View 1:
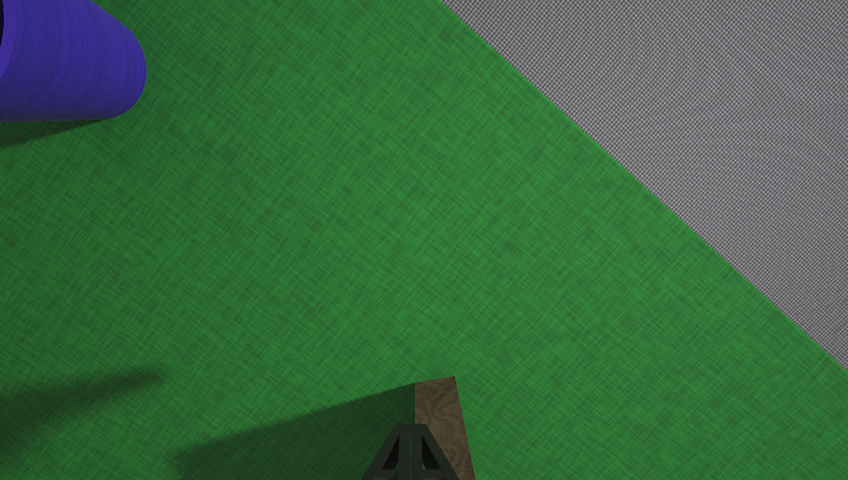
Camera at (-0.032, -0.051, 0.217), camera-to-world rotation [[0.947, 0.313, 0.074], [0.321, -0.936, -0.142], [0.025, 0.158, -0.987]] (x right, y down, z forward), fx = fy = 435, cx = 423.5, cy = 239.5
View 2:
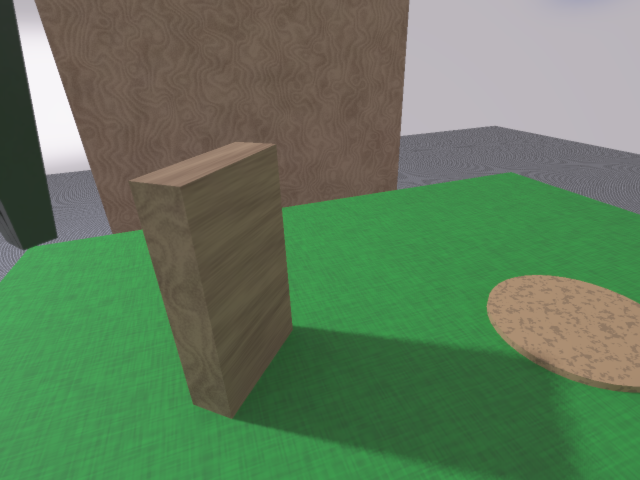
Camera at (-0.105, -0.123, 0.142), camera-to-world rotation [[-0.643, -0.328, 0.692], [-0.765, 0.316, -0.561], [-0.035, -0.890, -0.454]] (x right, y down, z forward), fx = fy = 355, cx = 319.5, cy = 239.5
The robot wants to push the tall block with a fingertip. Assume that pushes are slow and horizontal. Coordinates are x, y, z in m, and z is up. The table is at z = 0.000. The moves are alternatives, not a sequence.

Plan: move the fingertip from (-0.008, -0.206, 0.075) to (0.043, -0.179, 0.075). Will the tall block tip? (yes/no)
yes

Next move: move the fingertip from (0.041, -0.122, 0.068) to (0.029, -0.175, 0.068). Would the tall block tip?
Yes
